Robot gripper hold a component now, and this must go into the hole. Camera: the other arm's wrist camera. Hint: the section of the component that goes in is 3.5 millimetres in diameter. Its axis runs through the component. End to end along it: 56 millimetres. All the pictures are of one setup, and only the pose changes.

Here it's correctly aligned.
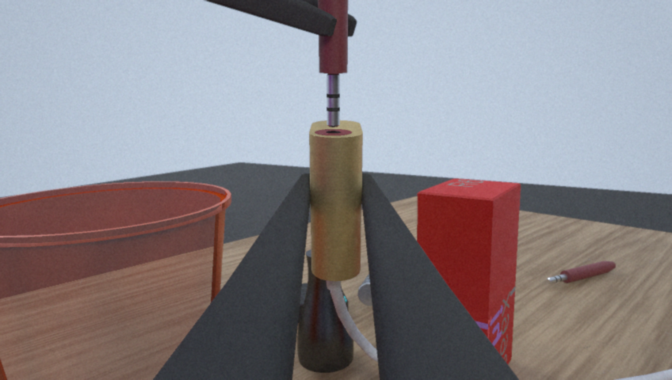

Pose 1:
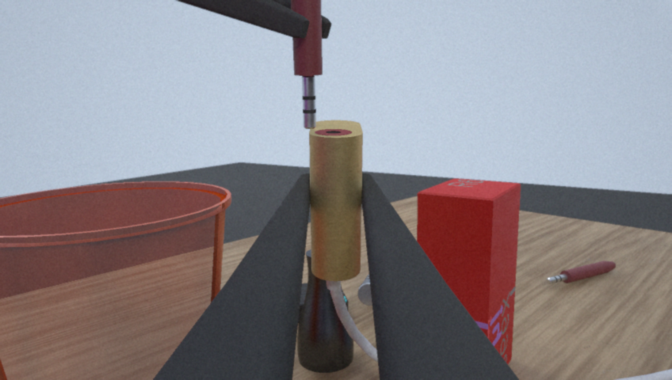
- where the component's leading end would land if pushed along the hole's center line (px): (310,132)
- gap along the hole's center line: 1 mm

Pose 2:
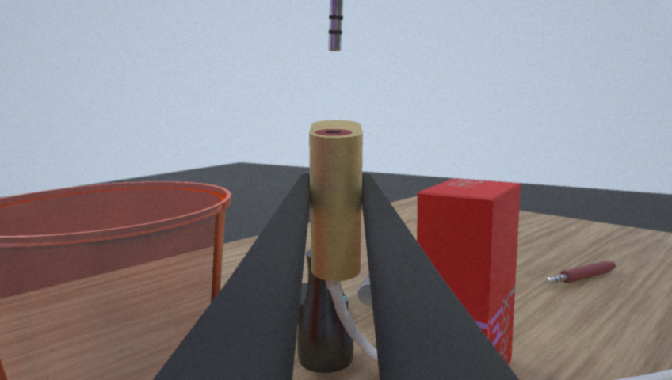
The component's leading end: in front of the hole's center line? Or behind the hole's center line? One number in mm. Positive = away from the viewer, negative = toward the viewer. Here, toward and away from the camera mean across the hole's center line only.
1
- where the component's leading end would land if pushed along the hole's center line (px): (334,131)
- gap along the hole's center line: 21 mm

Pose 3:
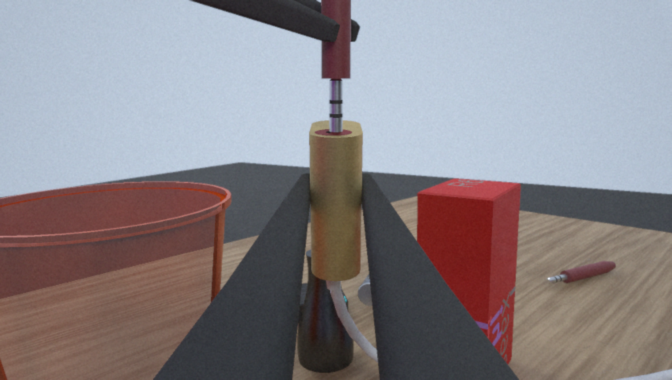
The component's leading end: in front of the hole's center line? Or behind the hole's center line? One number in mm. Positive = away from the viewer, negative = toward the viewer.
-3
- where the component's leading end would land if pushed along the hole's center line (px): (335,134)
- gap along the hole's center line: 0 mm

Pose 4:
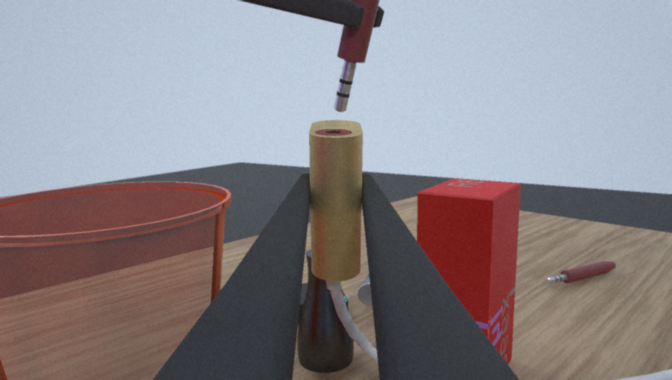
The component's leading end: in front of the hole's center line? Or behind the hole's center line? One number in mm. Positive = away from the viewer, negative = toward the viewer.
3
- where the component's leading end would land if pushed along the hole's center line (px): (339,130)
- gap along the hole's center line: 5 mm
